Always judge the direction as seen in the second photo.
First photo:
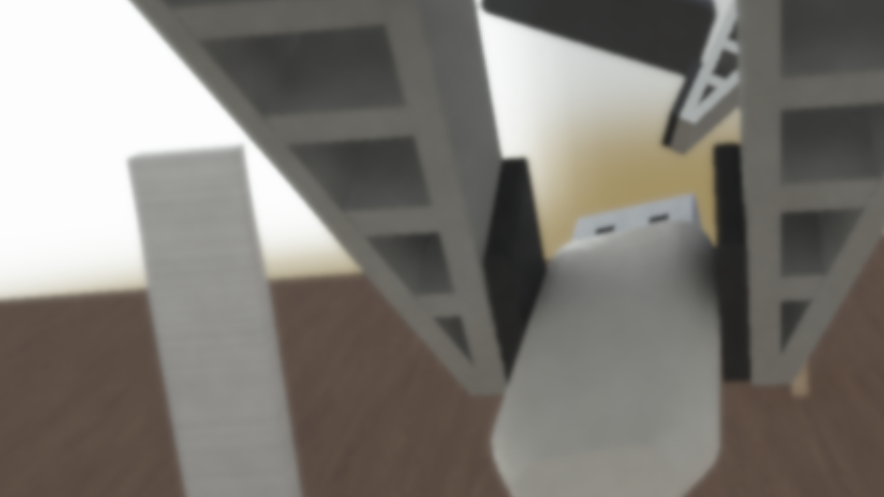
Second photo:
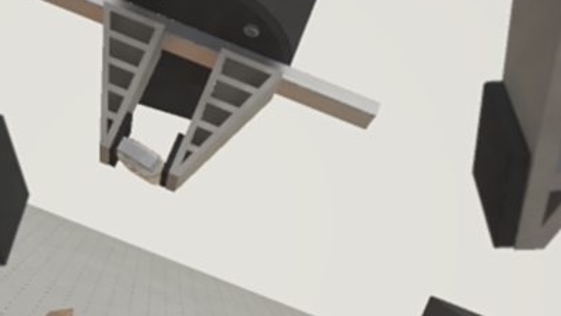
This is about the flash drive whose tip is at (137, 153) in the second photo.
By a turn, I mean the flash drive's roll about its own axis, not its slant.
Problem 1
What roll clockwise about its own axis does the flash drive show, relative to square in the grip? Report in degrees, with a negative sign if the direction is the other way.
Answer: 10

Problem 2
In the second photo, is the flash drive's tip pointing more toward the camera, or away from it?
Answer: toward
